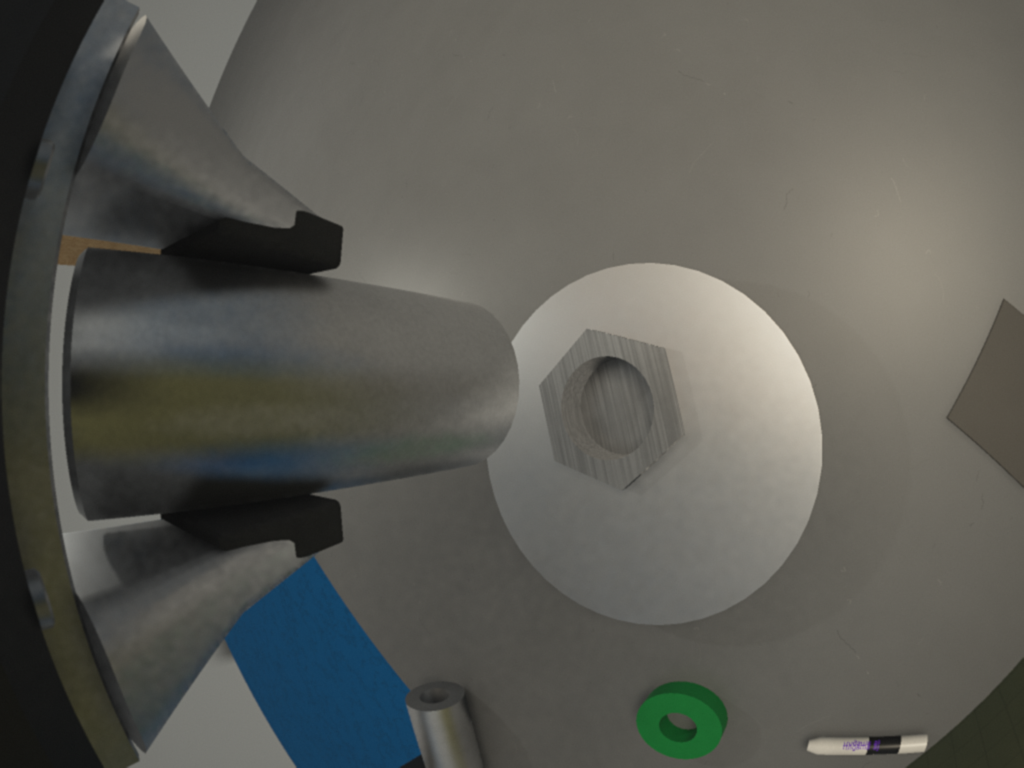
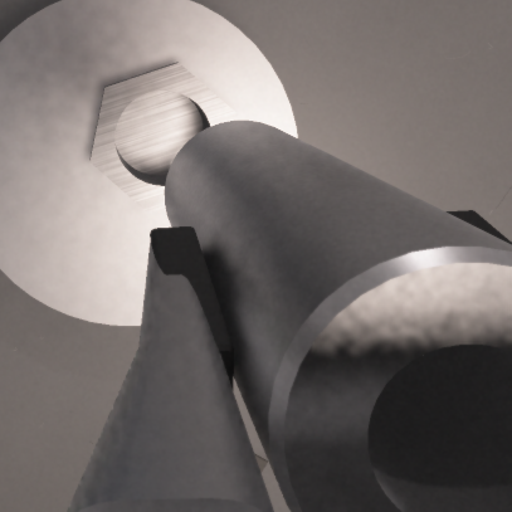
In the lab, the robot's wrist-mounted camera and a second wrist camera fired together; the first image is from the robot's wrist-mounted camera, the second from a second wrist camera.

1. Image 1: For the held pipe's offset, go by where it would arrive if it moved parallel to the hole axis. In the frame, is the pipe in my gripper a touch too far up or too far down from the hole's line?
up

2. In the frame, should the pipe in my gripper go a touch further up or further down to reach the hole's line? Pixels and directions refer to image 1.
down

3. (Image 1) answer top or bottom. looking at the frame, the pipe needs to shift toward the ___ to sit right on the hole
bottom
